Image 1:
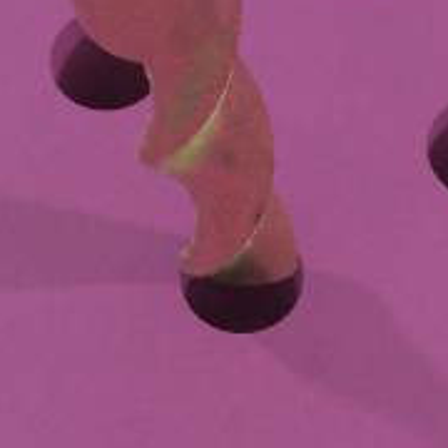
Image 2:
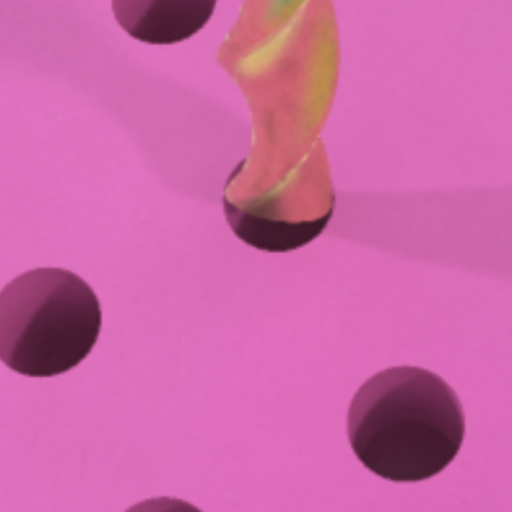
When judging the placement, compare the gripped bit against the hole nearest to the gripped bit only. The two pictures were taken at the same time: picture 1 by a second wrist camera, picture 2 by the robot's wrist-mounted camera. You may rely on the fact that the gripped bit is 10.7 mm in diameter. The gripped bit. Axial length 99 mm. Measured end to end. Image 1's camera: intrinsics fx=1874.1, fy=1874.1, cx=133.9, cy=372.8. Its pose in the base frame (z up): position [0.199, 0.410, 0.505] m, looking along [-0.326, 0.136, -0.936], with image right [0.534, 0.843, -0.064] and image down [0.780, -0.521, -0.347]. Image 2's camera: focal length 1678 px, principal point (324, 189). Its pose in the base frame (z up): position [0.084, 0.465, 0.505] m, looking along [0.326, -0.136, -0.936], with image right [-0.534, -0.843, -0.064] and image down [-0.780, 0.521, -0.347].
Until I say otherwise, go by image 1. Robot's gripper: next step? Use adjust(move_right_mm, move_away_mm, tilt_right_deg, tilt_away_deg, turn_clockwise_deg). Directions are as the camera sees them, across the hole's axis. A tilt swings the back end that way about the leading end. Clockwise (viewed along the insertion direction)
adjust(0.2, -0.8, 5, 5, 0)
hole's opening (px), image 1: (241, 276)
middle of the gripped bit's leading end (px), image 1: (239, 259)
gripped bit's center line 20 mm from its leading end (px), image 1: (216, 183)
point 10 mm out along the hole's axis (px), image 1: (240, 230)
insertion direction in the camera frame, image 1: [0.06, 0.35, 0.94]
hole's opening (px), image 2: (278, 198)
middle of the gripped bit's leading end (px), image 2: (278, 199)
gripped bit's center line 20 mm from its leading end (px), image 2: (277, 103)
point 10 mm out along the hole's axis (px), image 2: (269, 163)
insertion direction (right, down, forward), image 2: [0.06, 0.35, 0.94]
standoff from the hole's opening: 2.0 mm
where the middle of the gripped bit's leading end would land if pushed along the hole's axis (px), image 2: (280, 205)
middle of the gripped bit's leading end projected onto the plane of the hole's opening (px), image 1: (239, 268)
